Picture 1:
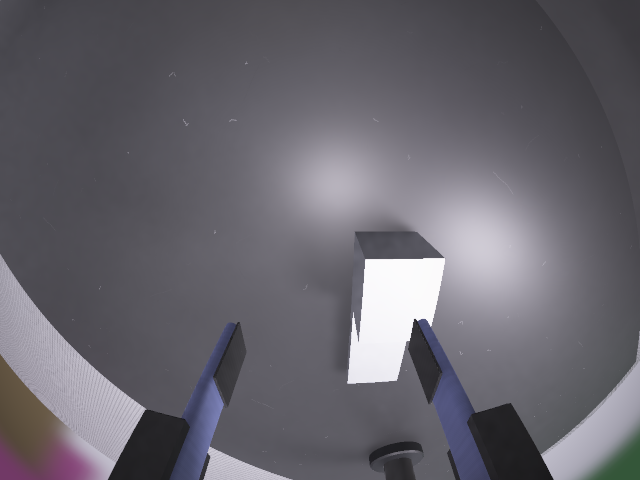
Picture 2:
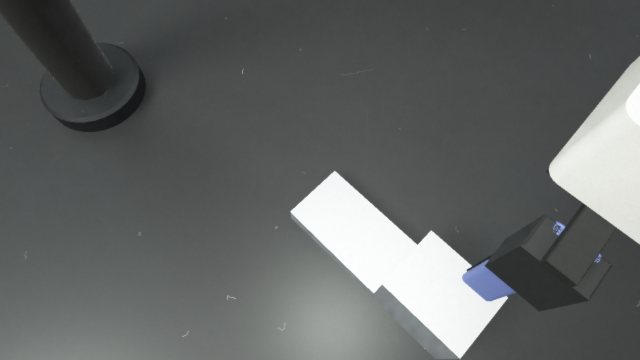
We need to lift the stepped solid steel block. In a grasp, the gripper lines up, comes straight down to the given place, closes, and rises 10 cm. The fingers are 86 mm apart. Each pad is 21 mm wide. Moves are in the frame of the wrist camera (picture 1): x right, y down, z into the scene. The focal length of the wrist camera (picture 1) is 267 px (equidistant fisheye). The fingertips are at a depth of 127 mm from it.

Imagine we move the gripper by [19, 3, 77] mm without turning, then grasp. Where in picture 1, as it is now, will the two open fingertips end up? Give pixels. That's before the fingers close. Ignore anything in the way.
[294, 307] and [402, 303]

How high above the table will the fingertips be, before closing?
26 mm

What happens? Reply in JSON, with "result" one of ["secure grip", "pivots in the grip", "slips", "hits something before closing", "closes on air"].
{"result": "hits something before closing"}

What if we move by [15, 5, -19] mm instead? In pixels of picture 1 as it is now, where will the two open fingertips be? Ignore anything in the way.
[265, 362] and [451, 352]

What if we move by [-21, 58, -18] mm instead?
[210, 437] and [369, 446]

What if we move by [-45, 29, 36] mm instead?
[199, 352] and [321, 358]

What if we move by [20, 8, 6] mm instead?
[284, 348] and [439, 340]

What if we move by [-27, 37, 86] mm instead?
[243, 340] and [343, 341]

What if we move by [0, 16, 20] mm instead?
[254, 350] and [398, 347]

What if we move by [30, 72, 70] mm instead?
[308, 387] and [410, 381]

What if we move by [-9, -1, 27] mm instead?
[240, 319] and [381, 318]
